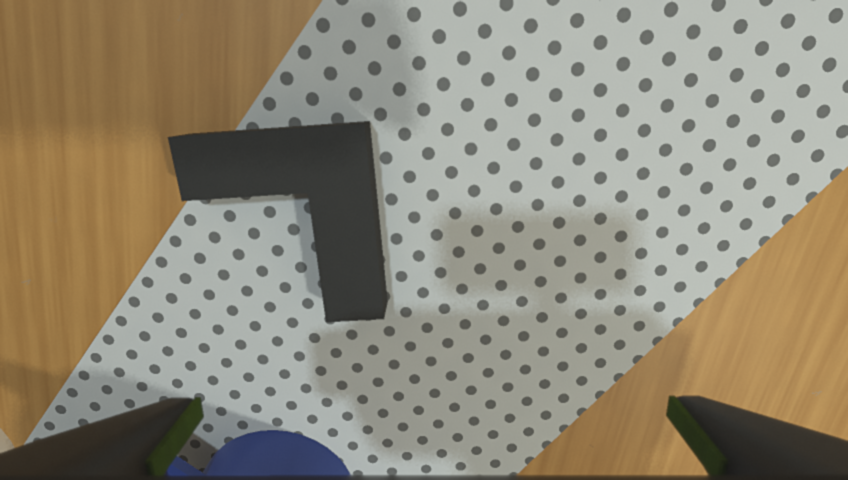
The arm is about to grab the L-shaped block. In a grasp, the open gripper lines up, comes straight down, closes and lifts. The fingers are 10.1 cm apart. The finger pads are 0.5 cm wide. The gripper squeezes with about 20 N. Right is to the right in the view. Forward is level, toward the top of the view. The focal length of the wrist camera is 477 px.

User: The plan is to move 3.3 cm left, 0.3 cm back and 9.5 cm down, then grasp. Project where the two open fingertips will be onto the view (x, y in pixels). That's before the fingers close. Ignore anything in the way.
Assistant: (229, 268) and (474, 266)

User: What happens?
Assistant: It's held firmly, and lifts cleanly.

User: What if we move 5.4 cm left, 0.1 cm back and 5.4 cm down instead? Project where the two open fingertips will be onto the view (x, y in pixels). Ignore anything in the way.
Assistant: (115, 306) and (421, 304)

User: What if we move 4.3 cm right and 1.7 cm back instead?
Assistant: (400, 472) and (847, 471)

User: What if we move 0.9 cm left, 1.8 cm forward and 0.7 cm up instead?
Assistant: (128, 346) and (648, 344)
